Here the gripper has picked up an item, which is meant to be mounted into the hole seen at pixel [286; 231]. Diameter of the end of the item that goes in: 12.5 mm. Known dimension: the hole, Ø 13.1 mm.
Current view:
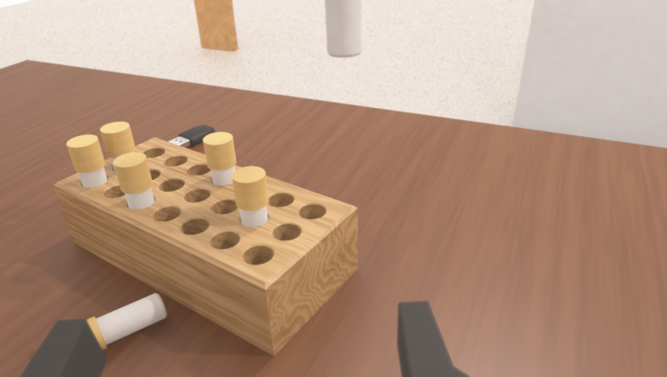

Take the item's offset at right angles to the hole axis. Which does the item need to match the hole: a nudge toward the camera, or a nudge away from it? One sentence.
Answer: It needs a nudge away from the camera.

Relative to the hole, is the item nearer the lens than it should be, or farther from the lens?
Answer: Nearer

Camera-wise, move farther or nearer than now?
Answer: Farther

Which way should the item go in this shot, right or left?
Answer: It should go left.
